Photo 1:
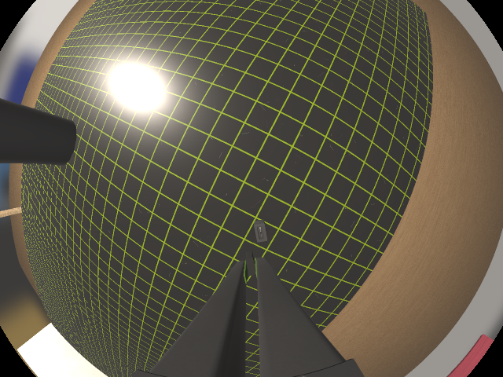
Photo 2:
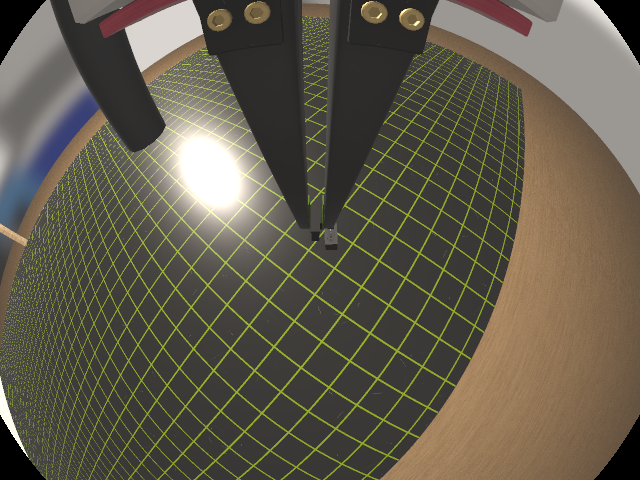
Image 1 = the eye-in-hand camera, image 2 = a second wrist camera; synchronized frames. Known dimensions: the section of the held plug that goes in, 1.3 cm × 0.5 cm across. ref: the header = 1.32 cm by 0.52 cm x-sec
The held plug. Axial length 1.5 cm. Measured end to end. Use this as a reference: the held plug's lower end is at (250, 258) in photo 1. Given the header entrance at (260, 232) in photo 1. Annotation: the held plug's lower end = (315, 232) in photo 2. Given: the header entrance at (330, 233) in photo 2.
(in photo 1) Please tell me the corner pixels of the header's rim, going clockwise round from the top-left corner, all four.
(256, 226), (262, 225), (264, 238), (259, 239)

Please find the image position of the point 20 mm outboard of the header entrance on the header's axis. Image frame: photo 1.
(260, 241)

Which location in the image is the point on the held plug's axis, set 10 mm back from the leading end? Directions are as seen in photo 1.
(250, 264)

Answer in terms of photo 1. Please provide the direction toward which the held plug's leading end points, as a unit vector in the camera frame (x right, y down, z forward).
[-0.01, -0.04, 1.00]

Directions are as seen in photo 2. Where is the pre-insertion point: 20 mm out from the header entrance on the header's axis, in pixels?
(330, 222)

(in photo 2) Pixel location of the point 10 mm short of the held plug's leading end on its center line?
(315, 224)

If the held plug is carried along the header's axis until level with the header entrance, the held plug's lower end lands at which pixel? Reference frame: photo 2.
(318, 247)

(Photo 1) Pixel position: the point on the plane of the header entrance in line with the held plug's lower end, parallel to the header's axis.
(252, 245)

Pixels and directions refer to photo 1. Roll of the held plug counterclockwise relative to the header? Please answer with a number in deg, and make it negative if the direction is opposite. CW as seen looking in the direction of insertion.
0

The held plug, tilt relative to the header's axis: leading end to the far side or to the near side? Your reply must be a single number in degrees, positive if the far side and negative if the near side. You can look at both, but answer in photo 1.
3

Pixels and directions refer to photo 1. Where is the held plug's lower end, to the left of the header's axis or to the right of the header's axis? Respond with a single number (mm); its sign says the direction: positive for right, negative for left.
-7.4

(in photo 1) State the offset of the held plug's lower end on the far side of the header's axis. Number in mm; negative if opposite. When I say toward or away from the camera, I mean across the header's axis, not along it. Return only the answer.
12.9

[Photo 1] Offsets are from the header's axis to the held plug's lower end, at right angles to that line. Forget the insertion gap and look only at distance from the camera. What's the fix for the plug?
Move it toward the camera.

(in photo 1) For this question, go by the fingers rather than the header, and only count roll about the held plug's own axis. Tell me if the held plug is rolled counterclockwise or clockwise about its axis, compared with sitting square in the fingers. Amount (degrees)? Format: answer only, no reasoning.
0 degrees
